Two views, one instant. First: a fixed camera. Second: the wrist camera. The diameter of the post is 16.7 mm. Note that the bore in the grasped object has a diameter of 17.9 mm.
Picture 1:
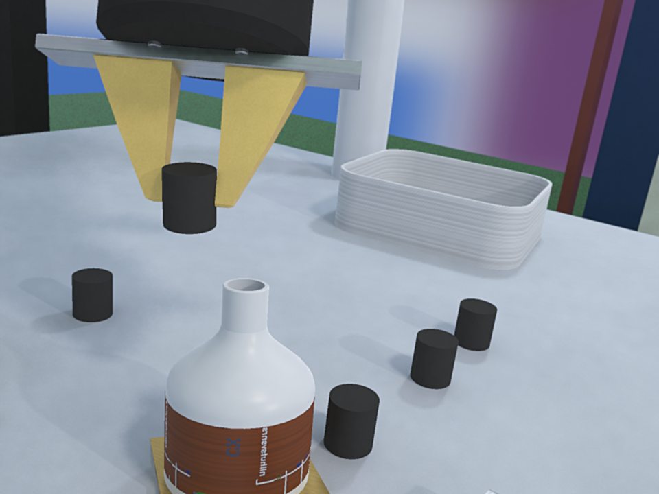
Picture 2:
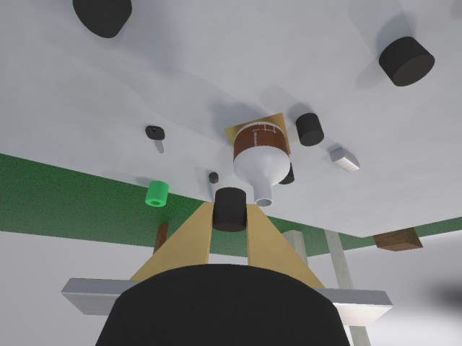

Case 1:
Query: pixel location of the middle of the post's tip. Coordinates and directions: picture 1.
(246, 284)

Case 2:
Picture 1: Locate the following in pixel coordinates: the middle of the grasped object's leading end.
(189, 225)

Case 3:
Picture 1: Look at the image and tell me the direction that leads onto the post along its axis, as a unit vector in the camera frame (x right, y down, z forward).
[-0.08, 0.96, 0.25]

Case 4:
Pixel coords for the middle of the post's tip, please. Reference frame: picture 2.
(263, 203)

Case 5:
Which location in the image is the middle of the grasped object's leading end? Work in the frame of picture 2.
(230, 193)

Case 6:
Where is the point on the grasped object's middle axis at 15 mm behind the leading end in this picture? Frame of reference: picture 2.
(229, 214)

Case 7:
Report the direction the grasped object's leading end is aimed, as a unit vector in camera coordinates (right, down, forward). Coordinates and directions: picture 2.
[0.04, -0.86, 0.51]

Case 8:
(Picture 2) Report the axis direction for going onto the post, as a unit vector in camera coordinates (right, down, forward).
[0.04, -0.79, 0.61]

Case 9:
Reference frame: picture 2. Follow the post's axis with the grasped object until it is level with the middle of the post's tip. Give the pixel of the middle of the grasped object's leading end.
(231, 179)

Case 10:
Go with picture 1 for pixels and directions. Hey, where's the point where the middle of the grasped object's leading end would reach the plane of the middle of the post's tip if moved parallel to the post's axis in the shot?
(189, 254)

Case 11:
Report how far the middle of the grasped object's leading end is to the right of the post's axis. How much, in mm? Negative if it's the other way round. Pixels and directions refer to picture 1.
-21.9

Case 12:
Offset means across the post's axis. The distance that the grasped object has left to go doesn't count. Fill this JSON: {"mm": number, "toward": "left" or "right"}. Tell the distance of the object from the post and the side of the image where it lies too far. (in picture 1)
{"mm": 21.9, "toward": "left"}

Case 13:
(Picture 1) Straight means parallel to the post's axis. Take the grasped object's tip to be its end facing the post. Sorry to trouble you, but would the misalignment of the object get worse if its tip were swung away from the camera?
Yes

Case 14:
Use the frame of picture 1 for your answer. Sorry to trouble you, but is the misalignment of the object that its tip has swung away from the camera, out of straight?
Yes

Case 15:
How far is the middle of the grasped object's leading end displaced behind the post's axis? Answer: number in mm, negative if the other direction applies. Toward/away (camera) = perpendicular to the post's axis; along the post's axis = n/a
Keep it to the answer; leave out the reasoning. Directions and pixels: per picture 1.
38.1

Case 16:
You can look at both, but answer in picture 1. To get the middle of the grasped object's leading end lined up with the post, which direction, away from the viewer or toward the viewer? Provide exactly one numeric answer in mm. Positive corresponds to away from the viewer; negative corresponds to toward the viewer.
-38.1
